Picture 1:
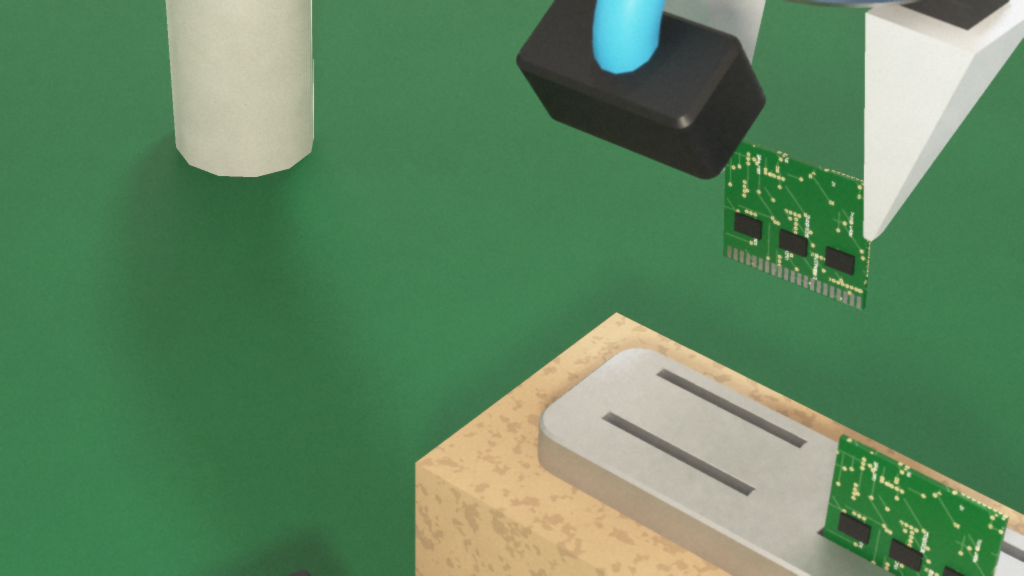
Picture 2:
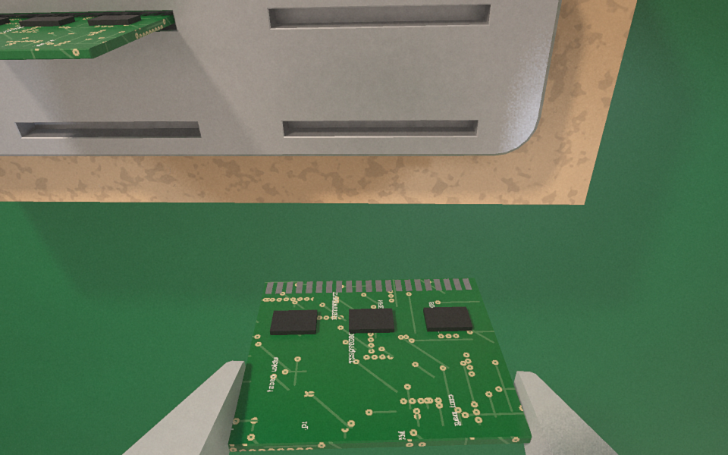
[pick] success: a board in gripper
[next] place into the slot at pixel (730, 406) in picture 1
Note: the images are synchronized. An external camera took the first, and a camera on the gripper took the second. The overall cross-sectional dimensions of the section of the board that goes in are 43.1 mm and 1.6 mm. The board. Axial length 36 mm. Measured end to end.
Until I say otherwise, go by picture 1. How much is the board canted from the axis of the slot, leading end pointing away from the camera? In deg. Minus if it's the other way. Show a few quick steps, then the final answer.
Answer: If it were straight, the board would be seen about 55° from end-on
It's seen about 57° from end-on
Its tail end leans 57 - 55 = 2° away from the camera, so its leading end points towards the camera
=> -2
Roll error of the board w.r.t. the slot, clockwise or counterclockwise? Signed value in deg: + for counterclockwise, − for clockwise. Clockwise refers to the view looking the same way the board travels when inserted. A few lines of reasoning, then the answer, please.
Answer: Across its leading end, its midline runs from [725, 255] to [863, 309]
Matched to the slot, that would run from [724, 256] to [864, 308]
So it's rolled about 1° clockwise
=> -1
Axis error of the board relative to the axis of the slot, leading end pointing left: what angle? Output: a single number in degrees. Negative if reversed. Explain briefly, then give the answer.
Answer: Leading end at [792, 281]
30 mm back along its center line: [797, 181]
If it were straight, that would be at [806, 185]
The difference has a component of 9.3 px left
At about 4.02 px/mm, that's 9.3 / 4.02 = 2.3 mm
Its tail end leans asin(2.3 / 30) = 4° that way, so its leading end points right
=> -4
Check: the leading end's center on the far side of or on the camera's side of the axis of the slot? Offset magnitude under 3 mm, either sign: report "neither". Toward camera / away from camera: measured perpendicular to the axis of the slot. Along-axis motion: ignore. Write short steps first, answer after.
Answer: Picture 1: leading end at [792, 281], slot at [730, 406]
Picture 2: leading end at [370, 282], slot at [379, 128]
Let g be the gap along the axis, d the offset away from picture 1's camera, and s the offset to the right in picture 1
s ≈ 11.7 mm
In picture 1 it looks 34.2 mm out along the axis: 0.78 g + 0.63 d - 0.01 s = 34.2
In picture 2 it looks 0.9 mm across the axis (right is positive): 0.56 d - 0.83 s = 0.9
Solving: g = 28.7 mm, d = 18.9 mm
=> Far side
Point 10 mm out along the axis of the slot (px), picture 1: [734, 376]
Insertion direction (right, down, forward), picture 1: [-0.03, 0.81, 0.59]
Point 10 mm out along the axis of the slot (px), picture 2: [377, 145]
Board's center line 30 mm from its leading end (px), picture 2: [378, 406]
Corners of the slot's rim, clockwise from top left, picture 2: [282, 121], [478, 120], [476, 136], [284, 136]
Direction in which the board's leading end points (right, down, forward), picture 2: [-0.03, -0.54, 0.84]
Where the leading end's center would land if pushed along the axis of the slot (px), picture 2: [375, 211]
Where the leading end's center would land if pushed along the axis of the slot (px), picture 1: [780, 368]
